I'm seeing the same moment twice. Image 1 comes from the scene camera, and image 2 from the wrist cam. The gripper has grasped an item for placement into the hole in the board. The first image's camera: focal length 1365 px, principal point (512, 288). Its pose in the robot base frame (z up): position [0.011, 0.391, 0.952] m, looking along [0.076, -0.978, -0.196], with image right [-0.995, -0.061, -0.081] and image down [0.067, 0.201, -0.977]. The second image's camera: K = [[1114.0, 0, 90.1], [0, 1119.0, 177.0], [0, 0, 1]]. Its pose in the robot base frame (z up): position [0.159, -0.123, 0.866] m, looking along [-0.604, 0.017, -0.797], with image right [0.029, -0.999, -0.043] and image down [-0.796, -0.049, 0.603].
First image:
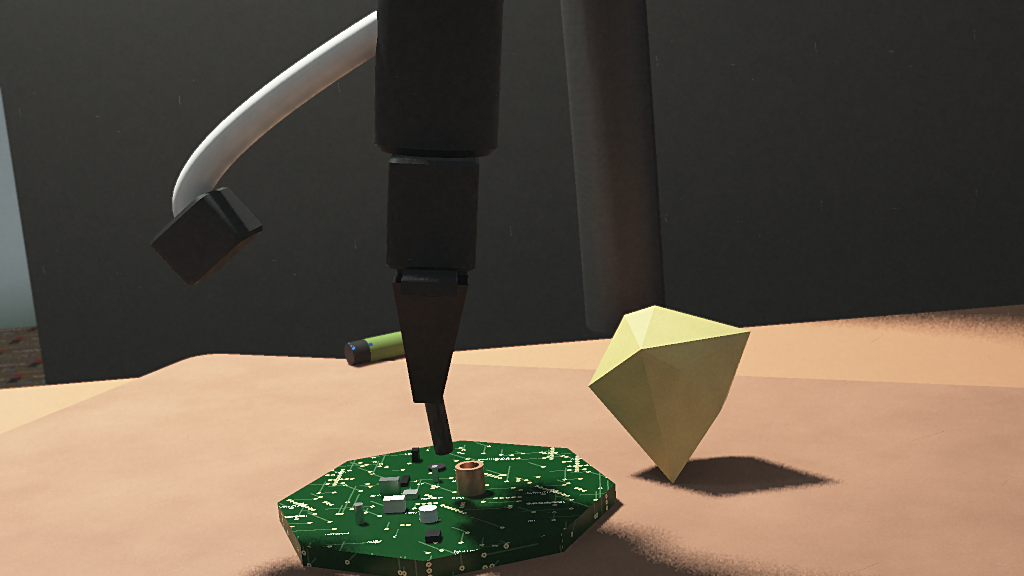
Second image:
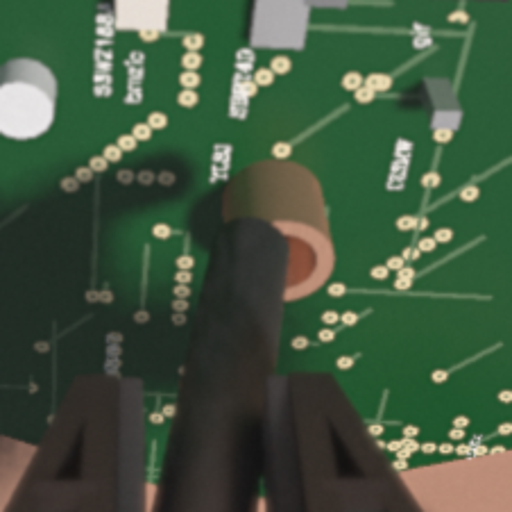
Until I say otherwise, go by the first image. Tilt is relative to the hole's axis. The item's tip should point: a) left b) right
a
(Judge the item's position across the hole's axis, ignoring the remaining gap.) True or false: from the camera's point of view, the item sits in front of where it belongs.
True
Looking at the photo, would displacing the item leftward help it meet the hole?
No
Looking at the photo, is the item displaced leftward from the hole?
Yes
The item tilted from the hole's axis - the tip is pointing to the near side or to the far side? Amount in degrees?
10 degrees to the far side
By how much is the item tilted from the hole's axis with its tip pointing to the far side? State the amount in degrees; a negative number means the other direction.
10
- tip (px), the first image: (444, 450)
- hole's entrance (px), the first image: (469, 465)
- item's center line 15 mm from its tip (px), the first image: (437, 418)
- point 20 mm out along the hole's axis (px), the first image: (465, 418)
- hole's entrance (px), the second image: (280, 262)
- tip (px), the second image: (250, 249)
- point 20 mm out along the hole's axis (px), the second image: (299, 399)
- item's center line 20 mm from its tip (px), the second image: (226, 383)
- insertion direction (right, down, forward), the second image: [0.04, -0.60, 0.80]
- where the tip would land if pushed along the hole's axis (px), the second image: (244, 196)
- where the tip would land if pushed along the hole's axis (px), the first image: (446, 470)
